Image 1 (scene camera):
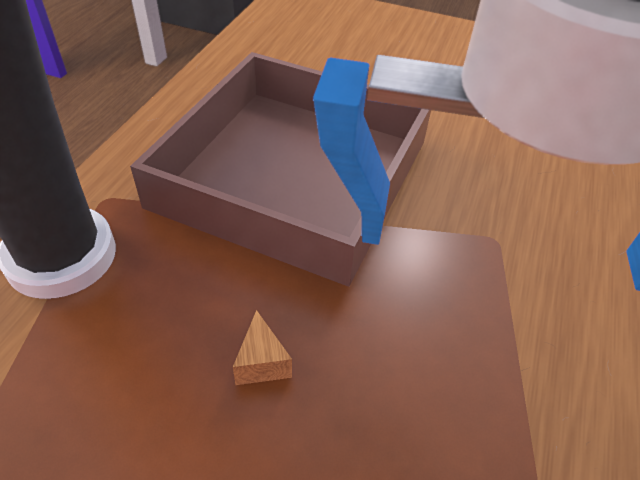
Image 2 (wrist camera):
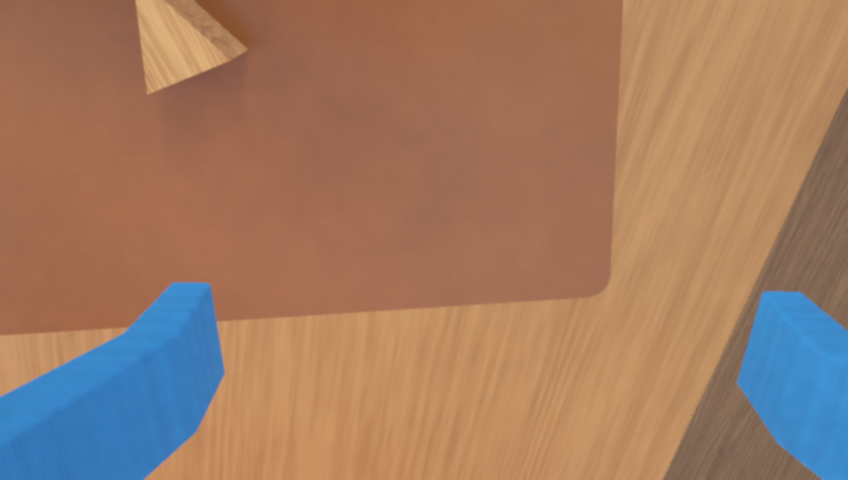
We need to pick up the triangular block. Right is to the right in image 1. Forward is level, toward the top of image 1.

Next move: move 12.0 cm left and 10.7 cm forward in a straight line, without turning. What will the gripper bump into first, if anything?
Nothing
